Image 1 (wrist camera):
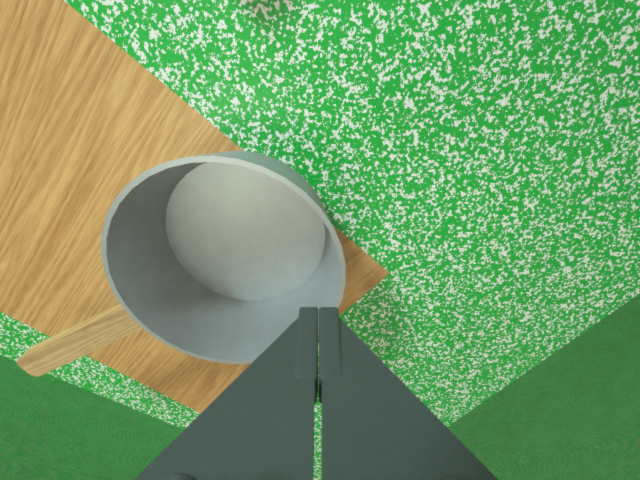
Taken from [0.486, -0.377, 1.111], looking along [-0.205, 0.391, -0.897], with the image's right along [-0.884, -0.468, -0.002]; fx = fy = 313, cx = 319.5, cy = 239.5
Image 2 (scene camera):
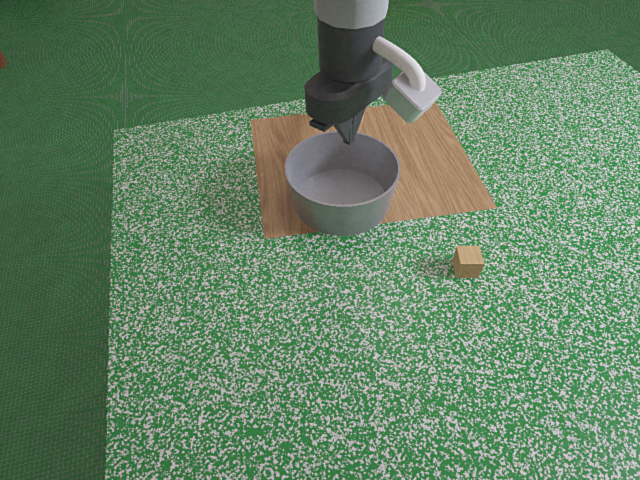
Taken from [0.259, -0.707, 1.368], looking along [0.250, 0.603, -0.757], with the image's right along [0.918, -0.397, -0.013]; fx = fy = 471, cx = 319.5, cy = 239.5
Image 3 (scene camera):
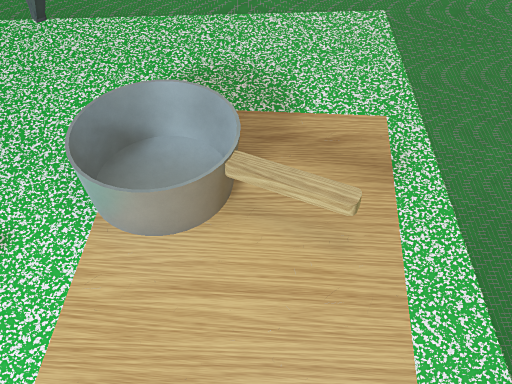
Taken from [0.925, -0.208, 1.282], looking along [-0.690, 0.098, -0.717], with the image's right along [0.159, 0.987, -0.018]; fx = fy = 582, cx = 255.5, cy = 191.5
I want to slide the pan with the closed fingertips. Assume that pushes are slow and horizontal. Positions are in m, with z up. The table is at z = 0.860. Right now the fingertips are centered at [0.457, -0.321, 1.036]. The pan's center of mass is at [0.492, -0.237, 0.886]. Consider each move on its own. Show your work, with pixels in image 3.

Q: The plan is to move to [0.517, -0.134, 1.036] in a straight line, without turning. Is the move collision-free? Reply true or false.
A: Path of the gripper's tip: [39, 18] to [272, 33]
Height above the table: 0.176 m to 0.176 m
Nothing is in the way.
Answer: true

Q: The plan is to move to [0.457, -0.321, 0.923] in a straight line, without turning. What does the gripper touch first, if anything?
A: Path of the gripper's tip: [39, 18] to [72, 124]
Height above the table: 0.176 m to 0.063 m
After 0.107 m, a finger hits the pan at [76, 119].
Answer: The pan

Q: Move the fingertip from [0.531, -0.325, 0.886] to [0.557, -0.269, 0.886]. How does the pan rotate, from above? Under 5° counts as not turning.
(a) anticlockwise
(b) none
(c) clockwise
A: Center of mass: [165, 165]
Path: [72, 204] to [133, 217]
Looking along the push, its line passes 0.072 m right of the center of mass.
Pushing on the right turns it counterclockwise.
Answer: a

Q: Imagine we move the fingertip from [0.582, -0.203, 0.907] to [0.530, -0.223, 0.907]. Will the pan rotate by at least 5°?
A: Center of mass: [165, 165]
Path: [207, 212] to [180, 174]
The line of the push goes through the center of mass.
That leaves almost no lever to turn it.
Answer: No.
